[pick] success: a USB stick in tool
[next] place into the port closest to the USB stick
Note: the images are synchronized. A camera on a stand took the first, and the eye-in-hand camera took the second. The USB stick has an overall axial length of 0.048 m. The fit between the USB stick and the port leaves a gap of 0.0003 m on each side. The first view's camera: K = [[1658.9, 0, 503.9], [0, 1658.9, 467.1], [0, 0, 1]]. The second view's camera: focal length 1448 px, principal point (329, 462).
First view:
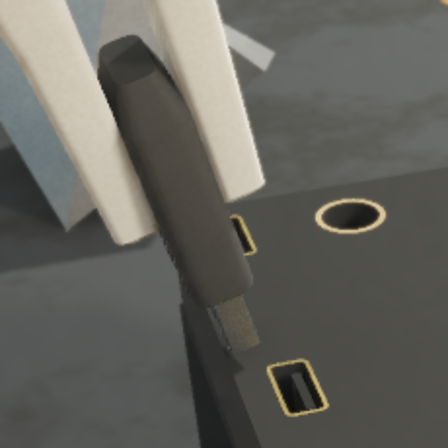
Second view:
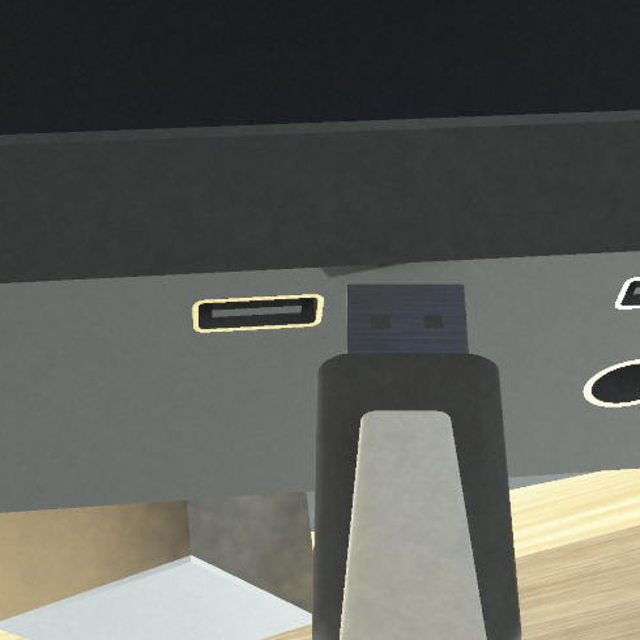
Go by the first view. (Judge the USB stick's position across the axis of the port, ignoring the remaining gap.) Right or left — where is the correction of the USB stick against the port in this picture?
Right

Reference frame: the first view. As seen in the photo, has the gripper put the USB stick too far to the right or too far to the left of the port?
It has put it too far to the left.

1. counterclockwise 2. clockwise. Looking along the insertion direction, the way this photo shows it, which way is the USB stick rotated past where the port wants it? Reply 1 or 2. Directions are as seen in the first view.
1

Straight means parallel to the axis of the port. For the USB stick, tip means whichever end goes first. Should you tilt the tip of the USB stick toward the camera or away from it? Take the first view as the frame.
toward

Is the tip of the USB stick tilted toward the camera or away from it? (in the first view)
away

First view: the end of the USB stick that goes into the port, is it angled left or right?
right

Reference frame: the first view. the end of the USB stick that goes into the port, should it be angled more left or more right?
left

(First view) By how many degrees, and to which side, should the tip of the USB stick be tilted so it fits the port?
11° to the left

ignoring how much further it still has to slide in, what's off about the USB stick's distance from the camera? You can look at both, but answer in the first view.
it's too far

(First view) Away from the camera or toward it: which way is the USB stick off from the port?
away
